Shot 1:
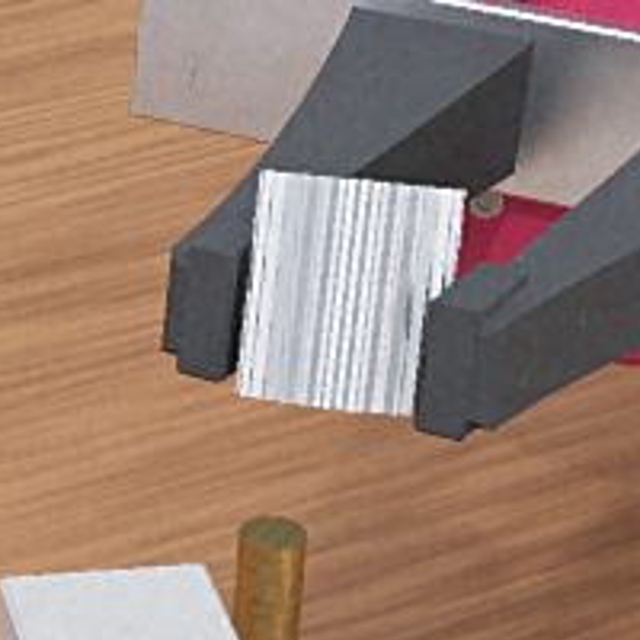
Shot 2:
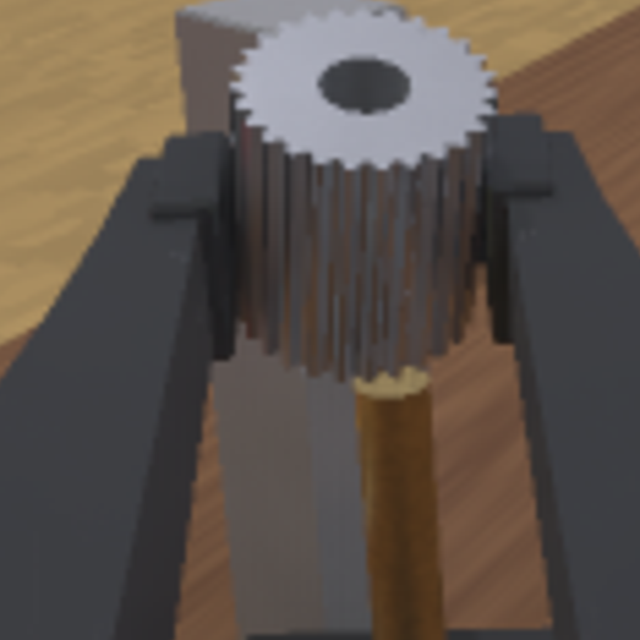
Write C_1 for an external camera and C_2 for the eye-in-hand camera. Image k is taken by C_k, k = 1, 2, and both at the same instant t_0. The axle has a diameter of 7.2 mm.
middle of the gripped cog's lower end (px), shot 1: (336, 402)
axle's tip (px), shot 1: (273, 532)
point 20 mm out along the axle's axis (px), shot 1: (286, 361)
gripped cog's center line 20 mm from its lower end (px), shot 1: (359, 209)
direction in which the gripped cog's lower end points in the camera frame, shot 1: [-0.10, 0.98, 0.18]
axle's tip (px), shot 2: (391, 381)
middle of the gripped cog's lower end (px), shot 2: (354, 296)
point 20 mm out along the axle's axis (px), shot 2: (377, 177)
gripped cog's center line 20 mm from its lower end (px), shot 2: (363, 115)
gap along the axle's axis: 12.0 mm
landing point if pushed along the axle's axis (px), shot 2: (363, 422)
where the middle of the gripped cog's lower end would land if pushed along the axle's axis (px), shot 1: (327, 503)
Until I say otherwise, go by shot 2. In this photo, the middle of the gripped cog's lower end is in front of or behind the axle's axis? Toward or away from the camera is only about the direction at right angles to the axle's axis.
in front
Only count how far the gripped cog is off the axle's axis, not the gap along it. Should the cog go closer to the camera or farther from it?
Farther
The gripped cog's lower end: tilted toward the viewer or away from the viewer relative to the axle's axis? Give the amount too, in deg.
away, 23°
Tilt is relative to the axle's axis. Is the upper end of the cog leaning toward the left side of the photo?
No
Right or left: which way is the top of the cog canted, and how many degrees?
Right, 5 degrees
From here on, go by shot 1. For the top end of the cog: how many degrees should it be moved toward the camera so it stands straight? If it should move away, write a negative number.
+23°
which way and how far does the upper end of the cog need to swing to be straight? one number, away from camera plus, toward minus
-23°
